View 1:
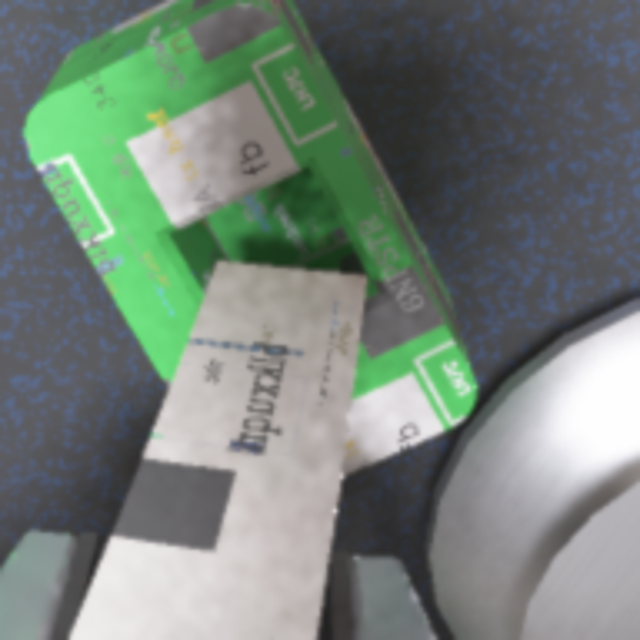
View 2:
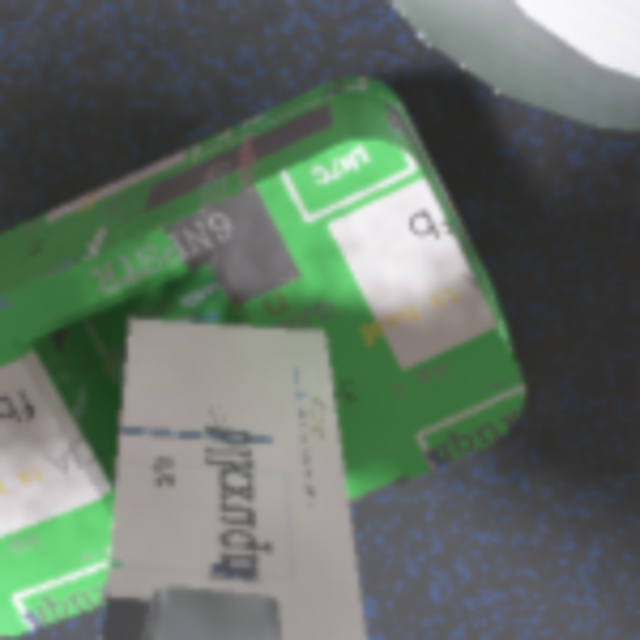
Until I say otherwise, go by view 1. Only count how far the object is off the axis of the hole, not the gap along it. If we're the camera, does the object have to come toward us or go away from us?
toward us
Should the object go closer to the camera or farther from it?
Closer
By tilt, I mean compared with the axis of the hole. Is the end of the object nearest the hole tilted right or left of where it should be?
right
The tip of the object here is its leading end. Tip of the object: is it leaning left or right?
Right.
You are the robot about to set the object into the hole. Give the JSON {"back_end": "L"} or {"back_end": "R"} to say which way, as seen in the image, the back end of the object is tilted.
{"back_end": "L"}
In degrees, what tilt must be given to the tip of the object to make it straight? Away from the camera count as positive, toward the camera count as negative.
+3°
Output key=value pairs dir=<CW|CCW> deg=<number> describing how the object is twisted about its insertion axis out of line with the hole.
dir=CW deg=32
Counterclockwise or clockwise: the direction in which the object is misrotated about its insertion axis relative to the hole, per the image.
clockwise
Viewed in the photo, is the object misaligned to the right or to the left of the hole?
Right
